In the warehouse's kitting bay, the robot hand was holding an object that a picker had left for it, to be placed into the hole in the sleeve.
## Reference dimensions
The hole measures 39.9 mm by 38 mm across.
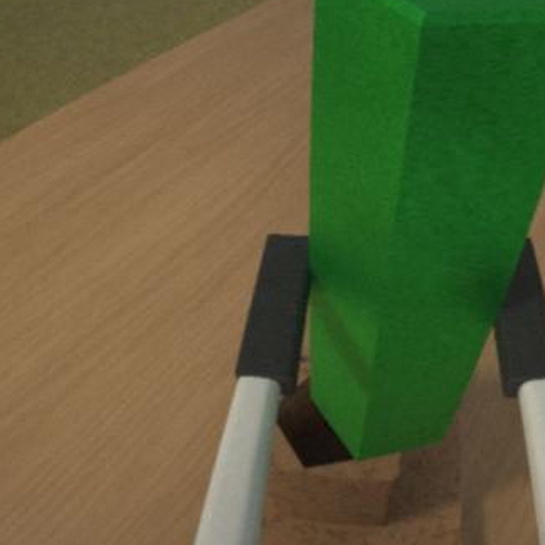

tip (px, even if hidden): (382, 404)
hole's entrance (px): (332, 417)
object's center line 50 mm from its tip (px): (402, 304)
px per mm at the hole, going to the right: 3.1
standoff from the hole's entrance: 26.0 mm
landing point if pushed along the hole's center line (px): (378, 439)
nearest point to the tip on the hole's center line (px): (330, 380)
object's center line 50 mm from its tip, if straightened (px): (393, 301)

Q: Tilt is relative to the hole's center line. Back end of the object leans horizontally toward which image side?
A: Right

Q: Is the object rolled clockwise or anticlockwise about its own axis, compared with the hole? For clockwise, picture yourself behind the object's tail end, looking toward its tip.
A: anticlockwise

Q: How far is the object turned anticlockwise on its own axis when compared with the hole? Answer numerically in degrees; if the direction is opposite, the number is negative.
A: 2

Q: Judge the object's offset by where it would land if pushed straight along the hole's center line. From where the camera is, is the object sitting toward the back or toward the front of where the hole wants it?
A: front

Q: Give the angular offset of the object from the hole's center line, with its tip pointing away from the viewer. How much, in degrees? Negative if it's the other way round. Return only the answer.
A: 1

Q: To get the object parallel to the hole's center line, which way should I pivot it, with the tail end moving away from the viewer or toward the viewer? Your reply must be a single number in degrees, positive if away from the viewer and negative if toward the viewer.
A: 1
